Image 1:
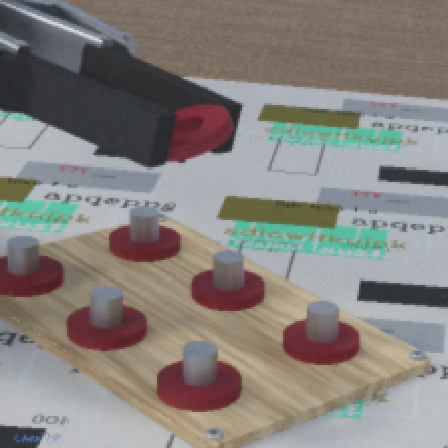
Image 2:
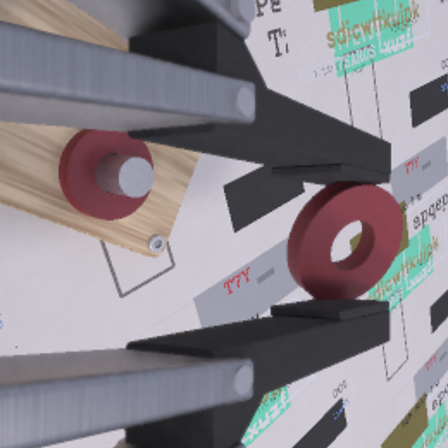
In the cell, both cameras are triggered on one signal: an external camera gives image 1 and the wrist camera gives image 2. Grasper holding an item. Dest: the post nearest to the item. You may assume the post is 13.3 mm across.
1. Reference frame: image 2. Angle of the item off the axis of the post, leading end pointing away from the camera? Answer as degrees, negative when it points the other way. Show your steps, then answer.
Leading end at (340, 237)
10 mm back along its center line: (364, 253)
If it were straight, that would be at (372, 243)
The difference has a component of 4.6 px towards the camera
At about 2.24 px/mm, that's 4.6 / 2.24 = 2.1 mm
Its rear end leans asin(2.1 / 10) = 12° that way, so its leading end points away from the camera
Final answer: 12
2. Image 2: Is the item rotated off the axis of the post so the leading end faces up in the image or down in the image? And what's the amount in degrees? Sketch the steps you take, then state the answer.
Leading end at (340, 237)
10 mm back along its center line: (364, 253)
If it were straight, that would be at (372, 243)
The difference has a component of 10.8 px down in the image
At about 4.05 px/mm, that's 10.8 / 4.05 = 2.7 mm
Its rear end leans asin(2.7 / 10) = 16° that way, so its leading end points up in the image
Final answer: up, 16 degrees
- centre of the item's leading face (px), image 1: (190, 140)
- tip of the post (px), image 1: (199, 348)
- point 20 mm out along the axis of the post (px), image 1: (200, 302)
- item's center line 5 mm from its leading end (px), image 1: (185, 127)
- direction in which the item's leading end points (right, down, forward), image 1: [0.21, 0.81, 0.55]
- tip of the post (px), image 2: (136, 177)
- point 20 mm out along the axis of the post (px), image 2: (176, 184)
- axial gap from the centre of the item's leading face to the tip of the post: 86.3 mm
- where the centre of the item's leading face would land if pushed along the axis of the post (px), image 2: (133, 196)
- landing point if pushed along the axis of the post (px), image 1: (189, 354)
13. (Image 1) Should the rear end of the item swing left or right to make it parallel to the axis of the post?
right
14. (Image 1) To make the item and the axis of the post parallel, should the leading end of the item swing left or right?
left
